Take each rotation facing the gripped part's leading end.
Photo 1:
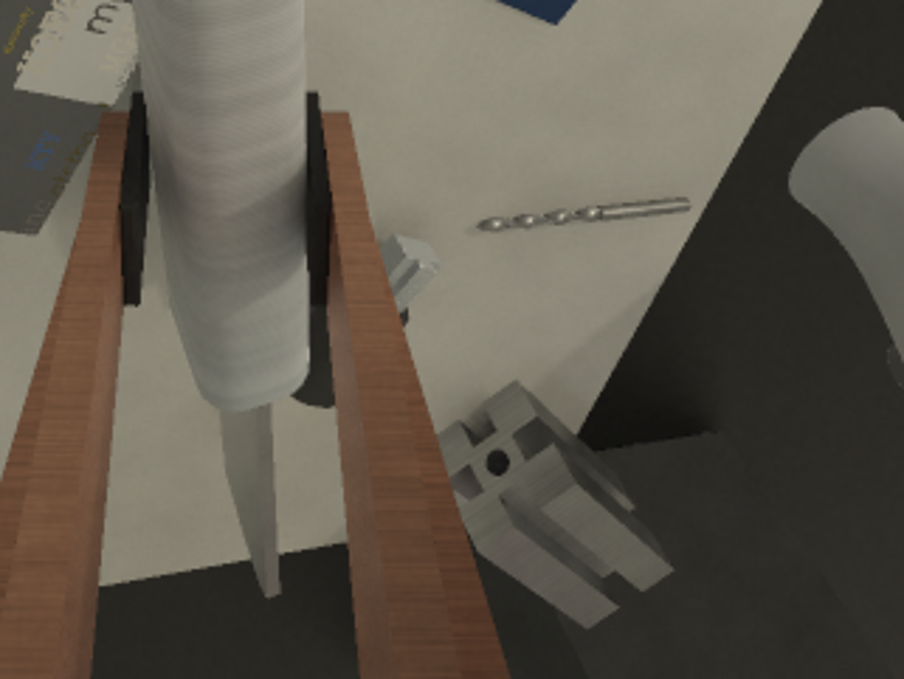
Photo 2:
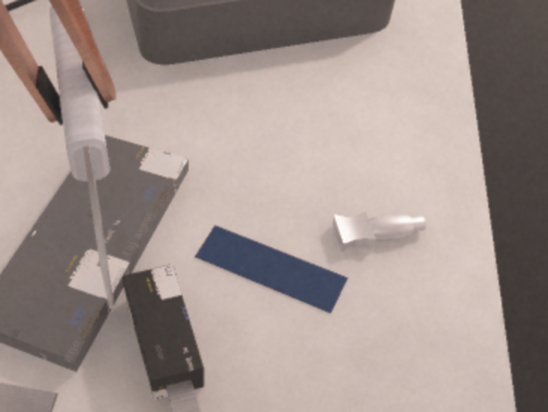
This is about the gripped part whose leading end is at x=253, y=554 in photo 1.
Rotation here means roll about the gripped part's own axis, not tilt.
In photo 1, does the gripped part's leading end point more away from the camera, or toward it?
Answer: Away
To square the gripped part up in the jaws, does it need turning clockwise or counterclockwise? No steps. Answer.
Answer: Counterclockwise
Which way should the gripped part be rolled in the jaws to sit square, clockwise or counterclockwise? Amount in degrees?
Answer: Counterclockwise, 18°
